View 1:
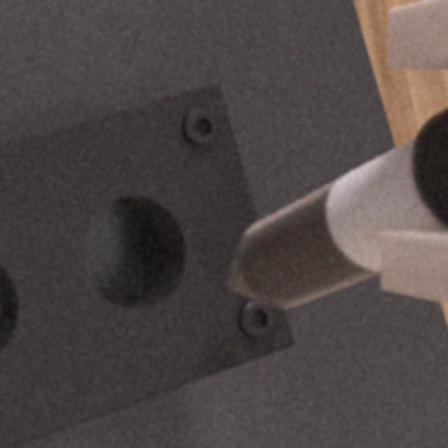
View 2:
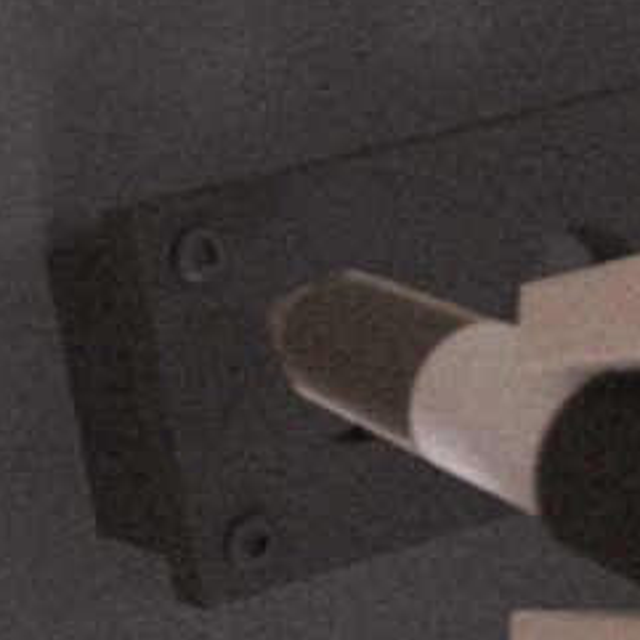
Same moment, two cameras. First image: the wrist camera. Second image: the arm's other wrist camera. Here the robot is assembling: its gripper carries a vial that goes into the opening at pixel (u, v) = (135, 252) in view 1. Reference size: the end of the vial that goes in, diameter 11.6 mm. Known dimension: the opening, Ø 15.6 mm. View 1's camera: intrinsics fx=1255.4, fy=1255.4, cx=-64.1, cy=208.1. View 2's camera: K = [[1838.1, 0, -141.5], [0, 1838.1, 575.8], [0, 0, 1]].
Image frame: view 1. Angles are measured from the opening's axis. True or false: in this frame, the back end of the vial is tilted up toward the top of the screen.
True
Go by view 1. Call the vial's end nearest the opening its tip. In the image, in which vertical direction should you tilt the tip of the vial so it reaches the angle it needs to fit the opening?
Up
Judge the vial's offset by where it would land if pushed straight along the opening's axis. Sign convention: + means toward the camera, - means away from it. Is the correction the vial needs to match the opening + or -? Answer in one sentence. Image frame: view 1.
The correction is +.
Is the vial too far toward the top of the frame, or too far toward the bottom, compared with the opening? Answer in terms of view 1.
Too far toward the bottom
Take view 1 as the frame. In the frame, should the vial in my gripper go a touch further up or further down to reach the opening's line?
up
